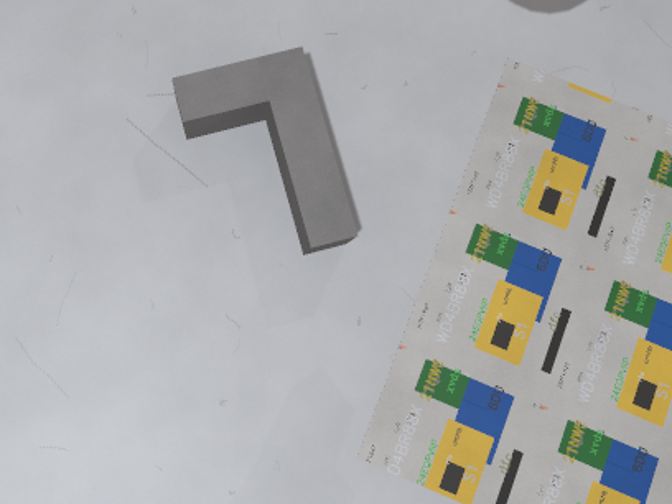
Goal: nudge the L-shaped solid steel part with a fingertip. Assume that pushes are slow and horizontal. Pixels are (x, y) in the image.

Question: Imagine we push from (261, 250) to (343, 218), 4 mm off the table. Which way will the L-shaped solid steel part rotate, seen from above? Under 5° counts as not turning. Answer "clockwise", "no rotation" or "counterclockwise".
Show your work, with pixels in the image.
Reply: In the image, it goes mostly right.
The center of mass is at (277, 136). Projected to the push's height, it's at (275, 142).
The push's line passes below the center of mass.
Pushing right, below the center of mass, turns it counterclockwise.
Answer: counterclockwise
